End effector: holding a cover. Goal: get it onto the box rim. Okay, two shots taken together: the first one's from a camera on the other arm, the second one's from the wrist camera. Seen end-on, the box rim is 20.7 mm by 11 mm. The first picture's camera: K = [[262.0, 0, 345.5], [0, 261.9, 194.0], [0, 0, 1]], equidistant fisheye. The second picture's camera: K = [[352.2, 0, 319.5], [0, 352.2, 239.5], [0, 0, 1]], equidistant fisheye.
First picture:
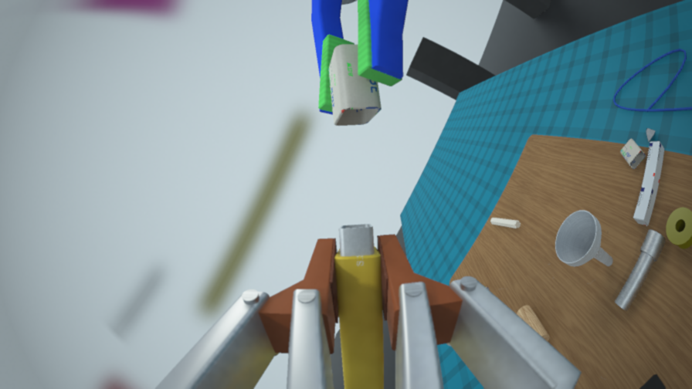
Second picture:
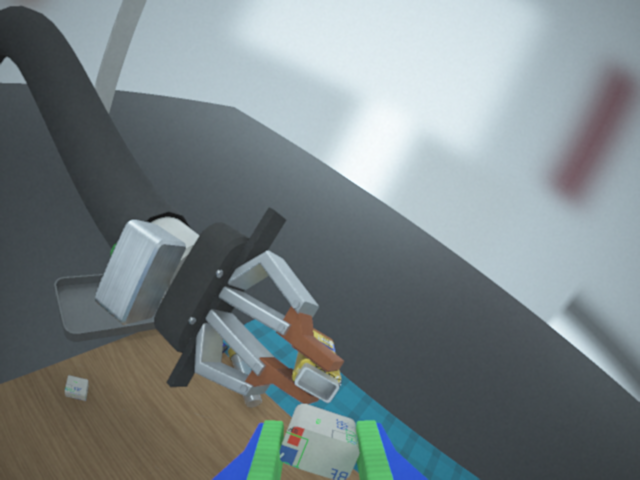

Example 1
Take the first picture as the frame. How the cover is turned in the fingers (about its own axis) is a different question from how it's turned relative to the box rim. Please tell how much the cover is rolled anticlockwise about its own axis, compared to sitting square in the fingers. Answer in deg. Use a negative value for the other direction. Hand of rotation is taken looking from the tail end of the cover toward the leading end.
-20
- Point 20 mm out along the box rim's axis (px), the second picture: [317, 399]
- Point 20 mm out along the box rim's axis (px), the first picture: [352, 169]

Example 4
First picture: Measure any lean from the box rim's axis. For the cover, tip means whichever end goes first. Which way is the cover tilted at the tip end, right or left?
Right

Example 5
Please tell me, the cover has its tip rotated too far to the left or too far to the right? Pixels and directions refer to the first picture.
Too far to the right.
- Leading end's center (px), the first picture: [356, 117]
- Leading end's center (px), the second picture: [322, 427]

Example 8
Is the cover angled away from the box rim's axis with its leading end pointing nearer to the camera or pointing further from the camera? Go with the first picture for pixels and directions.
Further
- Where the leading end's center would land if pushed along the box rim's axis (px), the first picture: [363, 224]

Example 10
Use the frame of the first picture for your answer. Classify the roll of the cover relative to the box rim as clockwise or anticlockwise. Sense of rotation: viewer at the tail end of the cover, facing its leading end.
Anticlockwise
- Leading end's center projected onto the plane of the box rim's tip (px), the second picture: [320, 393]
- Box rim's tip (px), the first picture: [355, 226]
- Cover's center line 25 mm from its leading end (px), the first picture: [349, 61]
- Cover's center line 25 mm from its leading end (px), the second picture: [318, 453]
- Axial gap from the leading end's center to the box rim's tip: 41 mm

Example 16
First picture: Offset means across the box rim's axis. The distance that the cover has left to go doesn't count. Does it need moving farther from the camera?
No.
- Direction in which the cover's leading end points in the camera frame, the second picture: [0.05, 0.16, 0.99]
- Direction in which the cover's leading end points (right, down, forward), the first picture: [0.10, 0.99, 0.02]
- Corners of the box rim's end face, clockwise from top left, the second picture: [305, 366], [340, 386], [328, 403], [293, 383]
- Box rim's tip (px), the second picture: [317, 385]

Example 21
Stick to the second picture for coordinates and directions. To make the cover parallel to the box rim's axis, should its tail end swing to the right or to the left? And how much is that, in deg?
Right, 3°

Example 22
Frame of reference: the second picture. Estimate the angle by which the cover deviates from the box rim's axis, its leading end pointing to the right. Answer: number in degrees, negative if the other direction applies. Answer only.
3
